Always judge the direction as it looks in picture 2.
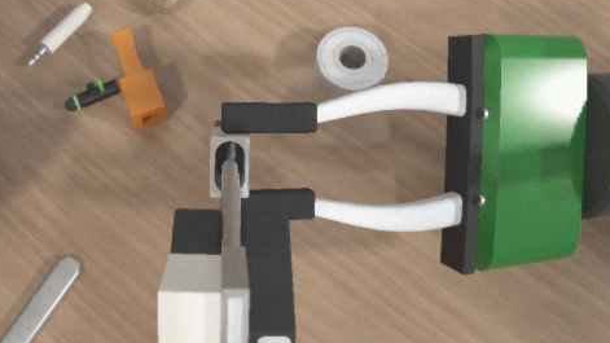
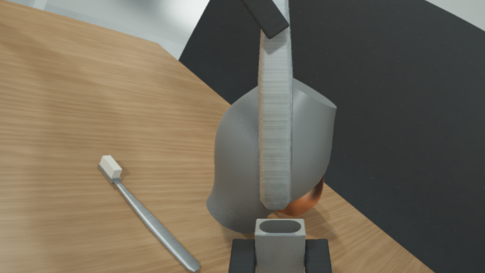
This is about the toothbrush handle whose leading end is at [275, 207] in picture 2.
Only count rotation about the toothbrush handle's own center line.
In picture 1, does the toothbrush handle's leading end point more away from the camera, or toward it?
away
